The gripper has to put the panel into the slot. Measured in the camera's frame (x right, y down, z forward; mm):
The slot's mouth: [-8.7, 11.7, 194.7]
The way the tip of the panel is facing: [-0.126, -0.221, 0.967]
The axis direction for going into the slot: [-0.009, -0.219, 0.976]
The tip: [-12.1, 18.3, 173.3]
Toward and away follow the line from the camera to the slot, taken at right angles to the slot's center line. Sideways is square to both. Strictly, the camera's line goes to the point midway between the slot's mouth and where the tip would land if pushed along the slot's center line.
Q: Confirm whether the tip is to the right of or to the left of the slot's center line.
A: Left
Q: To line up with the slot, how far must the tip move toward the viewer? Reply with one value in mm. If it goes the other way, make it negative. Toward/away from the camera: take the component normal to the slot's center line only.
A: 2.3
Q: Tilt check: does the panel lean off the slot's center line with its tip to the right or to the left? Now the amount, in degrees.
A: Left, 7 degrees
